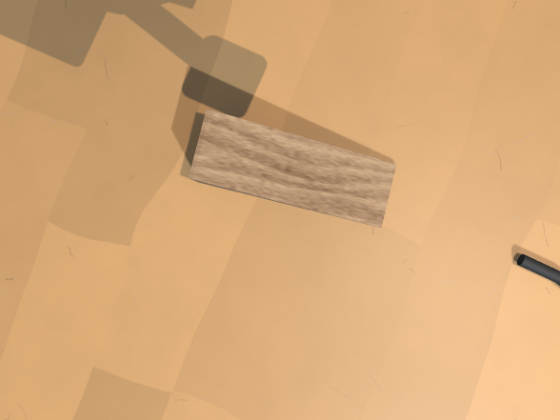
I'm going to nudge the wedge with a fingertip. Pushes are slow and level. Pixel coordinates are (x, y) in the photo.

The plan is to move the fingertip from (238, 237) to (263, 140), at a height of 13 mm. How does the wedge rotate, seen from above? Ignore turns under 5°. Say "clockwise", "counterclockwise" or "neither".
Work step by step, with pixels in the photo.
In the photo, it goes mostly up.
The center of mass is at (272, 165).
The push's line passes left of the center of mass.
Pushing up, left of the center of mass, turns it clockwise.
Answer: clockwise
